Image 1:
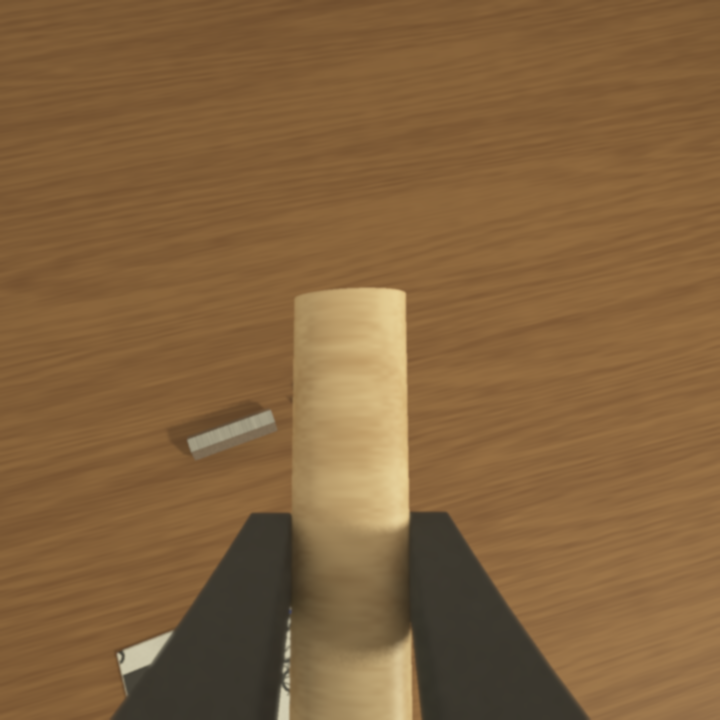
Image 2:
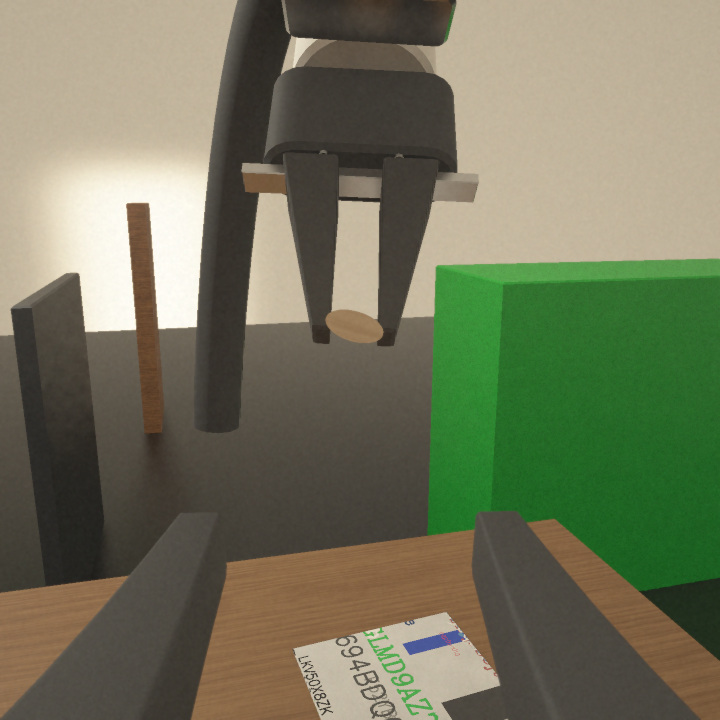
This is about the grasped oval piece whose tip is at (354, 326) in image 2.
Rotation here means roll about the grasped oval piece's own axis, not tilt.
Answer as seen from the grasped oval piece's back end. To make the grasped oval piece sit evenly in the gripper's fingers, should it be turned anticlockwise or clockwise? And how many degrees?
14° clockwise

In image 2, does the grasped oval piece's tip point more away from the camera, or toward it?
toward

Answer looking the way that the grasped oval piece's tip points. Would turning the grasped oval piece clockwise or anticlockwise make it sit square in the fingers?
clockwise
